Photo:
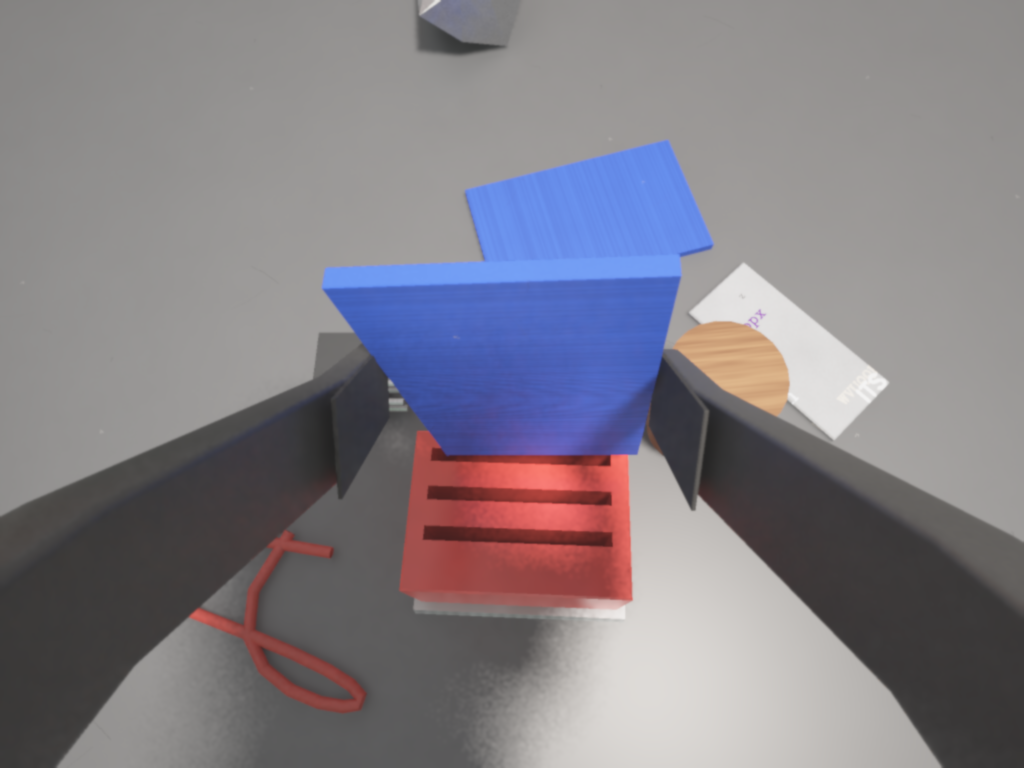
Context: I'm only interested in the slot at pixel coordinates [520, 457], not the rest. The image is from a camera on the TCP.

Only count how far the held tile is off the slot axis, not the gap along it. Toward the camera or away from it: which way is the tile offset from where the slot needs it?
Toward

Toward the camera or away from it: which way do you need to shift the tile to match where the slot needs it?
Away

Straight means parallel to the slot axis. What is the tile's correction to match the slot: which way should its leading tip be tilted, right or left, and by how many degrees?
Left, 5 degrees

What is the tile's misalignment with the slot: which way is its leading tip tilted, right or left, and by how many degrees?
Right, 5 degrees

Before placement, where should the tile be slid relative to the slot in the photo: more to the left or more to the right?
It should be slid more to the left.

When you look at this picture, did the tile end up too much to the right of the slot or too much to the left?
right

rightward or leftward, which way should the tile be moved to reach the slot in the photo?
leftward
